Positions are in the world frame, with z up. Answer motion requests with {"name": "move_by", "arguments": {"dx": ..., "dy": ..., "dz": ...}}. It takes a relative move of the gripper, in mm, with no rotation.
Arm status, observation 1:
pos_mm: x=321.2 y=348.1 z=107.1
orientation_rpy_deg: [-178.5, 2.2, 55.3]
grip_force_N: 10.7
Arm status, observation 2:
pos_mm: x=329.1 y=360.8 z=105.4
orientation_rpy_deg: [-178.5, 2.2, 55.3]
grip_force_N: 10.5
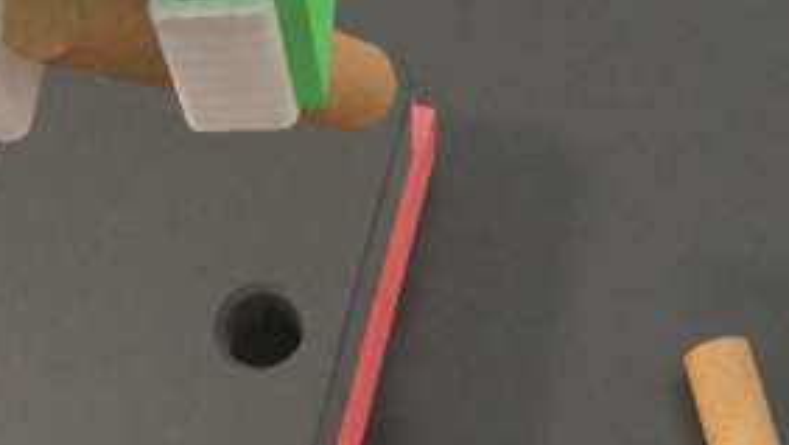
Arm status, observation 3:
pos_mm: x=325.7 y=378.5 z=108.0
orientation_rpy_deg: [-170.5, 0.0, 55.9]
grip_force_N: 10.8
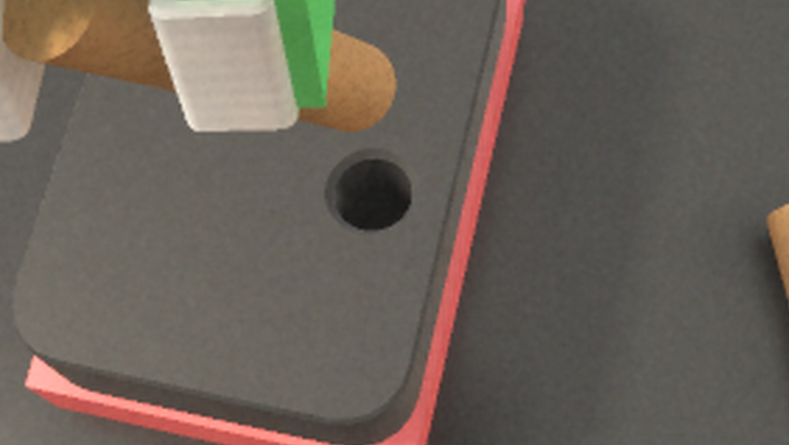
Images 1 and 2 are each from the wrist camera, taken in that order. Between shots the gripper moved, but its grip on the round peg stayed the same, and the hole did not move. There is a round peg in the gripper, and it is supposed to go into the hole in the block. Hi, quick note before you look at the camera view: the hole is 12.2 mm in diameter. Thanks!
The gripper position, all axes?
x=325.7 y=378.5 z=108.0
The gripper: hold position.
{"name": "move_by", "arguments": {"dx": 0.0, "dy": 0.0, "dz": 0.0}}
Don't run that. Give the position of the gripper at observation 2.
x=329.1 y=360.8 z=105.4
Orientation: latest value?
[-170.5, 0.0, 55.9]
